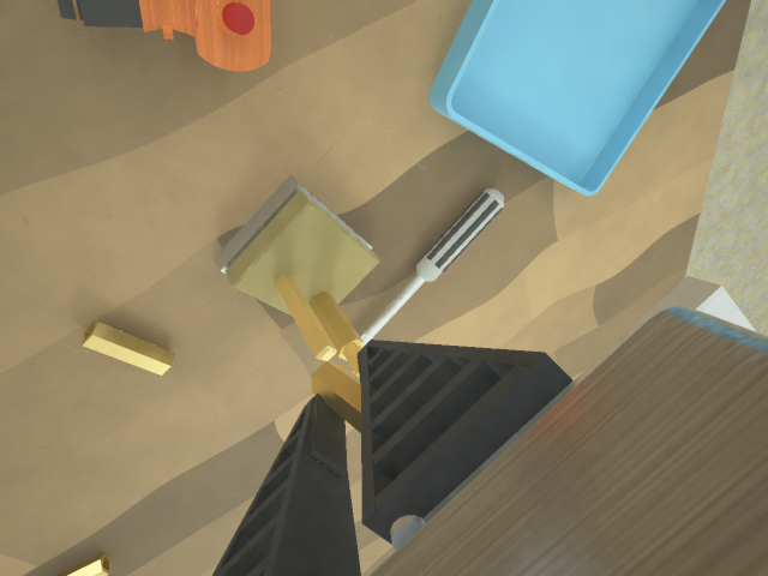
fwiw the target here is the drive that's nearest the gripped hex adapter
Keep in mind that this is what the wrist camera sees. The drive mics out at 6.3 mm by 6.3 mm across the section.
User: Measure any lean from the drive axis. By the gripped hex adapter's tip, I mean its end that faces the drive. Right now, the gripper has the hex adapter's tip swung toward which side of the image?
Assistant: Left
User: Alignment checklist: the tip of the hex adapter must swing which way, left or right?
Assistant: right
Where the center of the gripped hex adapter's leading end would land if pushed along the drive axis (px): (311, 351)
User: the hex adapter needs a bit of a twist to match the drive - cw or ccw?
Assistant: cw
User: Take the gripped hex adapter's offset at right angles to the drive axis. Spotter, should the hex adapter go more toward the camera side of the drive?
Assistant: No
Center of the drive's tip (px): (327, 356)
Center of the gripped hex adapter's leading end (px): (326, 378)
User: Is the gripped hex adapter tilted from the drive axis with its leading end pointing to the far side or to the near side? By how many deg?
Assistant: Far side, 15 degrees
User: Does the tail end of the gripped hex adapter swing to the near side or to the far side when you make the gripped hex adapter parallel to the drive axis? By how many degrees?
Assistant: Far side, 15 degrees
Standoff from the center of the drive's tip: 13 mm
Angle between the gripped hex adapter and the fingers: 33 degrees
